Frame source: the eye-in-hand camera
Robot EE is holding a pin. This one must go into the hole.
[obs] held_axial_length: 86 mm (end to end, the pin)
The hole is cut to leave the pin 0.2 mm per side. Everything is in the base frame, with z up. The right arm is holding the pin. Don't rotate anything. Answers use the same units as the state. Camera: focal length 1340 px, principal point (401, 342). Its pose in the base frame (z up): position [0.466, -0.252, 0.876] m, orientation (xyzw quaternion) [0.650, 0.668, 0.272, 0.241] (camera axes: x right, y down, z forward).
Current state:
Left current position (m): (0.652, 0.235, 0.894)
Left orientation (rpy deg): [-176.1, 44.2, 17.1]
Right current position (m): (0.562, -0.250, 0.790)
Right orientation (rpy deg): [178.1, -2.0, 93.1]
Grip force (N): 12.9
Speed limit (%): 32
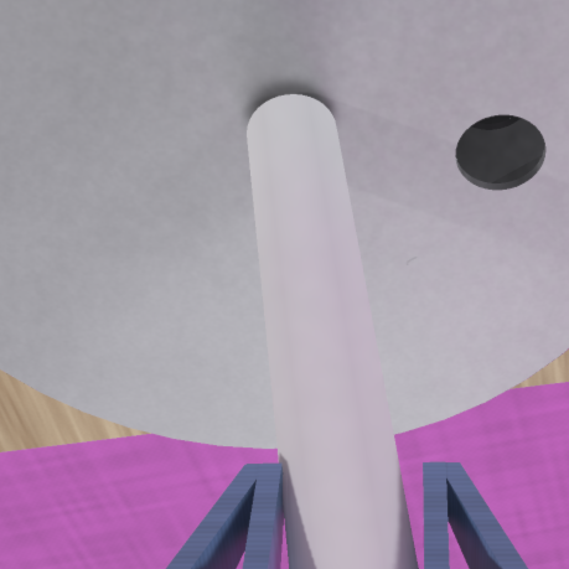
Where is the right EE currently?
(0.562, -0.250, 0.790)

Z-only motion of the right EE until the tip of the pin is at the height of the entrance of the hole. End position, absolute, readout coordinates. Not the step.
(0.562, -0.250, 0.788)

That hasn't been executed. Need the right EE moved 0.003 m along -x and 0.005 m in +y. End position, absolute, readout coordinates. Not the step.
(0.559, -0.245, 0.790)
